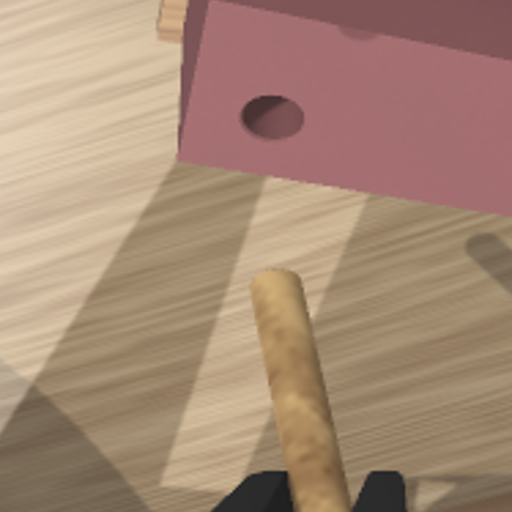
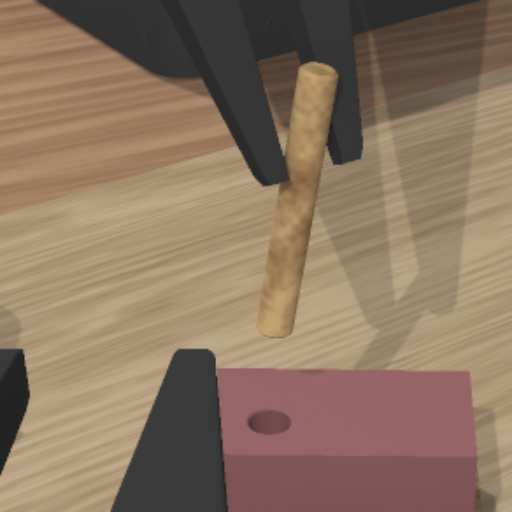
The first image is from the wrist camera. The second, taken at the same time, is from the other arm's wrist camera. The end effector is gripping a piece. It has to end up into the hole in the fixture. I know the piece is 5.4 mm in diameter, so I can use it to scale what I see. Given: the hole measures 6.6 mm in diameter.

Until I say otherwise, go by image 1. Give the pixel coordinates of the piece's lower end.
(275, 282)

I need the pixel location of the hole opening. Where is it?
(273, 119)

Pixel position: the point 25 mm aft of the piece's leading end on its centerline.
(316, 476)

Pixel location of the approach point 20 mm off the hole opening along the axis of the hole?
(273, 257)

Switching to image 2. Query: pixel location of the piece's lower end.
(274, 330)

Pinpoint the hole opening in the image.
(269, 421)

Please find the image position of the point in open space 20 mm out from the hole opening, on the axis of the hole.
(268, 311)

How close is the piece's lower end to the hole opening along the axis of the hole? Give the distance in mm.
19.4 mm

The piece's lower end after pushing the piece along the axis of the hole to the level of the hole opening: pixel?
(275, 438)

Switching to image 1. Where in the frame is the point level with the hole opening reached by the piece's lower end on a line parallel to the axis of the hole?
(275, 149)

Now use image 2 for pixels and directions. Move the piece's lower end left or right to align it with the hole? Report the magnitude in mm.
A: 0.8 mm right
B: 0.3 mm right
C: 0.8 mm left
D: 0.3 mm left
C

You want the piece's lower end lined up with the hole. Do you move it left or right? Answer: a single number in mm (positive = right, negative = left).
-0.8

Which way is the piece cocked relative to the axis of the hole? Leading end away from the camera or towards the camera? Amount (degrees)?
towards, 1 degree

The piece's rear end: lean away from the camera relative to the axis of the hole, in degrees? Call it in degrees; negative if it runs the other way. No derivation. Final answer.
1

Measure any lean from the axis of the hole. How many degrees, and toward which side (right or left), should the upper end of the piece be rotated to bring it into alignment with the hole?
9° to the left

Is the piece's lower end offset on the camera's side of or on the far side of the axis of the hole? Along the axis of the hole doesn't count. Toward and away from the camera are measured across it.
camera's side

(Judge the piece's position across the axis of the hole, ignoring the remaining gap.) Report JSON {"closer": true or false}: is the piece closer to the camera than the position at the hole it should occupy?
{"closer": true}
